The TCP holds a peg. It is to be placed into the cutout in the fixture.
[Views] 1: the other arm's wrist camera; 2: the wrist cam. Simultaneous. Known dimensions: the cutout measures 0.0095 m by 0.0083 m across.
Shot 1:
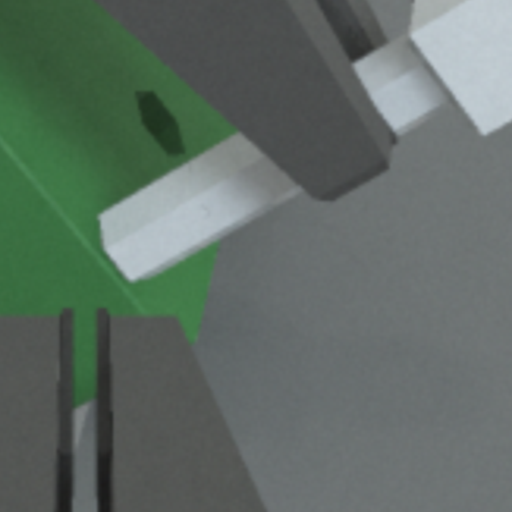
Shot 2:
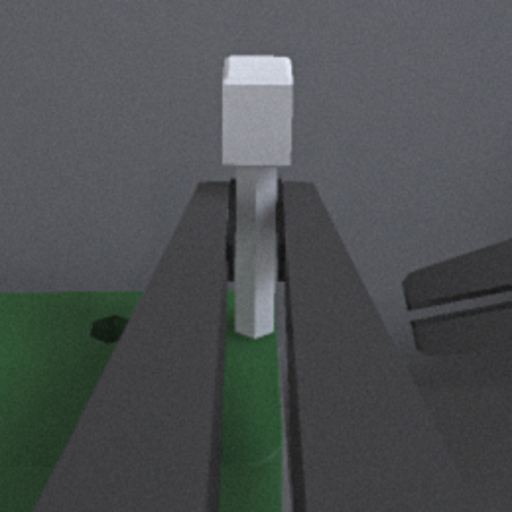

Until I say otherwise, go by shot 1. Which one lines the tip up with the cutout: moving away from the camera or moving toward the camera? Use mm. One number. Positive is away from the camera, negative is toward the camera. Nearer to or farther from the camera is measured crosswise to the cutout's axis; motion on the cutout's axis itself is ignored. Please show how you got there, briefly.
Shot 1: tip at (120, 249), cutout at (160, 122)
Shot 2: tip at (254, 327), cutout at (111, 328)
Let g be the gap along the axis, d the offset away from shot 1's camera, and s the offset downward in shot 1
s ≈ 9.4 mm
In shot 1 it looks -10.1 mm out along the axis: 0.92 g + 0.38 d - 0.01 s = -10.1
In shot 2 it looks 28.0 mm across the axis (right is positive): -0.87 d + 0.49 s = 28.0
Solving: g = 0.2 mm, d = -26.9 mm
Answer: 26.9
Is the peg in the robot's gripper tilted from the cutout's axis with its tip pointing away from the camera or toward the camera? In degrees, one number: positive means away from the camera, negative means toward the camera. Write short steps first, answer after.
Tip at (120, 249)
30 mm back along its center line: (366, 106)
If it were straight, that would be at (366, 104)
The difference has a component of 1.0 px toward the camera
At about 3.15 px/mm, that's 1.0 / 3.15 = 0.3 mm
Its rear end leans asin(0.3 / 30) = 1° that way, so its tip points away from the camera
Answer: 1
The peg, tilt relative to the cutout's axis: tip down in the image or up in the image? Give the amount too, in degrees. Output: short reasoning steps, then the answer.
Tip at (120, 249)
30 mm back along its center line: (366, 106)
If it were straight, that would be at (366, 104)
The difference has a component of 1.1 px down in the image
At about 10.53 px/mm, that's 1.1 / 10.53 = 0.1 mm
Its rear end leans asin(0.1 / 30) = 0° that way
Answer: 0 deg
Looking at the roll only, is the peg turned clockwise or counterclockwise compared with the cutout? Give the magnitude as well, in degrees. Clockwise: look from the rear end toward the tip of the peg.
clockwise, 1 deg
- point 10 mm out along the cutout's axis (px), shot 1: (231, 79)
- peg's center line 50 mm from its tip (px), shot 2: (257, 96)
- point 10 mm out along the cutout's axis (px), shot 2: (108, 286)
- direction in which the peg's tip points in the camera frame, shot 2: [-0.01, 0.92, 0.39]
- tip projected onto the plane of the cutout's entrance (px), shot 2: (254, 327)
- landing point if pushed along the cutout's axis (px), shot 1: (119, 250)
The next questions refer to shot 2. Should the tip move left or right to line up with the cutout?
left
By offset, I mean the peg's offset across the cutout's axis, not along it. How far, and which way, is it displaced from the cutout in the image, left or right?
28.3 mm right
